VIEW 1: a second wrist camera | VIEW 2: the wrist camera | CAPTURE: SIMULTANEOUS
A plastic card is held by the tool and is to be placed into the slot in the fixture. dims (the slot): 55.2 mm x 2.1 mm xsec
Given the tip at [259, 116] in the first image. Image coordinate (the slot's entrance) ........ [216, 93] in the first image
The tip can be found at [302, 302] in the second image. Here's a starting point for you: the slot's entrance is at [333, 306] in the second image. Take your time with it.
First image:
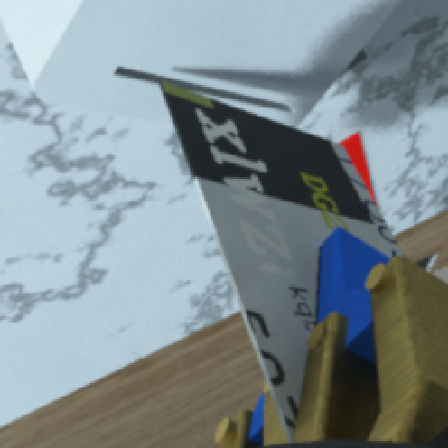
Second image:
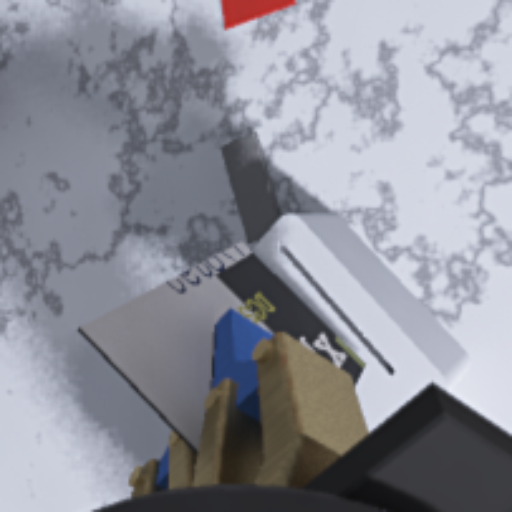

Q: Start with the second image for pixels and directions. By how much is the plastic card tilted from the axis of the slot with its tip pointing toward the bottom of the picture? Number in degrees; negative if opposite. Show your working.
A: Tip at [302, 302]
50 mm back along its center line: [244, 361]
If it were straight, that would be at [218, 328]
The difference has a component of 39.4 px toward the bottom of the picture
At about 4.19 px/mm, that's 39.4 / 4.19 = 9.4 mm
Its tail end leans asin(9.4 / 50) = 11° that way, so its tip points toward the top of the picture
So: -11
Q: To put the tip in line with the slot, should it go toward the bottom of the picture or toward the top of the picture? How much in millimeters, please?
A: Down, 4.0 mm
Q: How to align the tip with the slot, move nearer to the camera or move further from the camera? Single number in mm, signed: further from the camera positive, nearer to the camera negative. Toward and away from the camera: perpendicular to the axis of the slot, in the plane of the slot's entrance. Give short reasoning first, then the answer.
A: The second image: tip at [302, 302], slot at [333, 306]
The first image: tip at [259, 116], slot at [216, 93]
Let g be the gap along the axis, d the offset away from the second image's camera, and s the offset downward in the second image
s ≈ -4.0 mm
In the second image it looks 8.6 mm out along the axis: 0.38 g + 0.92 d + 0.02 s = 8.6
In the first image it looks 9.9 mm out along the axis: 0.78 g - 0.1 d - 0.61 s = 9.9
Solving: g = 10.2 mm, d = 5.2 mm
So: -5.2
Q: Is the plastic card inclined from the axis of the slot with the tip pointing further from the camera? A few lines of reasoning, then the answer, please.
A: Tip at [302, 302]
50 mm back along its center line: [244, 361]
If it were straight, that would be at [218, 328]
The difference has a component of 12.5 px nearer to the camera
At about 3.5 px/mm, that's 12.5 / 3.5 = 3.6 mm
Its tail end leans asin(3.6 / 50) = 4° that way, so its tip points further from the camera
So: Yes
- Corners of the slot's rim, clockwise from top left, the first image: [120, 67], [296, 107], [291, 113], [115, 75]
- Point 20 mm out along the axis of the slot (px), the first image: [253, 153]
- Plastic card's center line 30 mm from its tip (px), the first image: [302, 207]
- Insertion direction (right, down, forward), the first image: [-0.50, -0.74, 0.46]
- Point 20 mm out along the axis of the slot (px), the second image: [308, 315]
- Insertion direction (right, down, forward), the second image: [0.50, -0.09, 0.86]
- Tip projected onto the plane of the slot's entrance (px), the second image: [315, 299]
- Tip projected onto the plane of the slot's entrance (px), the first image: [241, 87]
